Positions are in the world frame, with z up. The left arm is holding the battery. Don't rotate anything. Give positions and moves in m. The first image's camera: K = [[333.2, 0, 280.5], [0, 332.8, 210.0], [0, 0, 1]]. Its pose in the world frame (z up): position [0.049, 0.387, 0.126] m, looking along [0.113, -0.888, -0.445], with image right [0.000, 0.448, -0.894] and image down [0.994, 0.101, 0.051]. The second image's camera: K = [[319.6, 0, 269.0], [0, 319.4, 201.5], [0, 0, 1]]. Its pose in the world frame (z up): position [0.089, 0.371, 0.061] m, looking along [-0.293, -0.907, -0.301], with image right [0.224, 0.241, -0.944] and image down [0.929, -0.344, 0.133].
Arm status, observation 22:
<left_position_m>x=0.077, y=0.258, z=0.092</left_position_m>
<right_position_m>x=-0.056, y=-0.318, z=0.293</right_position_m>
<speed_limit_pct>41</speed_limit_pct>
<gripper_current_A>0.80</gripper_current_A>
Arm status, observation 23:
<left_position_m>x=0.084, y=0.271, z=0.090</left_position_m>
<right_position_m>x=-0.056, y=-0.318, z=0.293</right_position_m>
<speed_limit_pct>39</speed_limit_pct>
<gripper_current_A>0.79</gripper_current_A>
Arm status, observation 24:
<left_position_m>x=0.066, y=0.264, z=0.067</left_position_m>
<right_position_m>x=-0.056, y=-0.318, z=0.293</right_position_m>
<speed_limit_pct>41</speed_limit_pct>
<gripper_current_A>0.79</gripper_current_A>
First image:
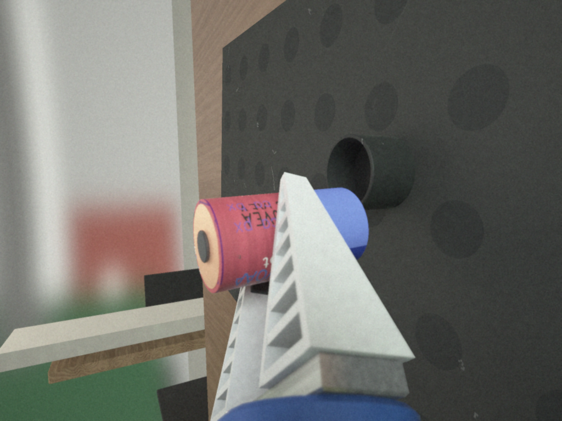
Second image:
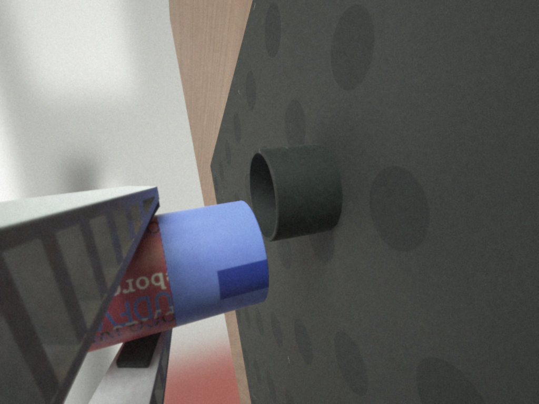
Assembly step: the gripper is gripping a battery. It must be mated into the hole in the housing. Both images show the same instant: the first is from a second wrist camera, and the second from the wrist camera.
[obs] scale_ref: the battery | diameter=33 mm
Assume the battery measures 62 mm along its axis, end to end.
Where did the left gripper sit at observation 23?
x=0.084, y=0.271, z=0.090
